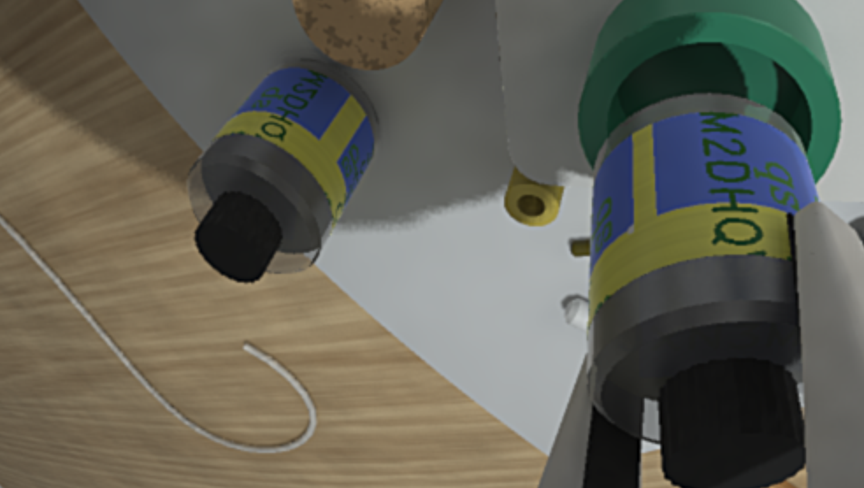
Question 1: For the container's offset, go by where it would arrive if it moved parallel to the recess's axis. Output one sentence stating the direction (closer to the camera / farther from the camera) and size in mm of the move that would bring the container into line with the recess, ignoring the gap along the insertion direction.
Move it 0.8 mm closer to the camera.
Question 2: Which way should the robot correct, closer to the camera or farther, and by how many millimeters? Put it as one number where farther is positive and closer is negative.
-0.8 mm
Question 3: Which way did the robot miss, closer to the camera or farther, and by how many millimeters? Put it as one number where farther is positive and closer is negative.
+0.8 mm
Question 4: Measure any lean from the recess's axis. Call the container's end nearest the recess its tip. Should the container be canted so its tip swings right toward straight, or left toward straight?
Right
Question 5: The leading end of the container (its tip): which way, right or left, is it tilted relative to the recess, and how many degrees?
Left, 5.1°
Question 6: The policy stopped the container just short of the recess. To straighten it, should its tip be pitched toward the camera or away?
Its tip should be pitched away from the camera.
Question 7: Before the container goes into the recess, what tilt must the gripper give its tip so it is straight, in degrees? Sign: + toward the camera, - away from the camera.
-3.4°
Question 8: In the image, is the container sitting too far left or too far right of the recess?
Left
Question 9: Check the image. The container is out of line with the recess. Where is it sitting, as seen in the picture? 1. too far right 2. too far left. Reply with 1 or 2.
2
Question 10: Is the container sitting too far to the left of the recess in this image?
Yes
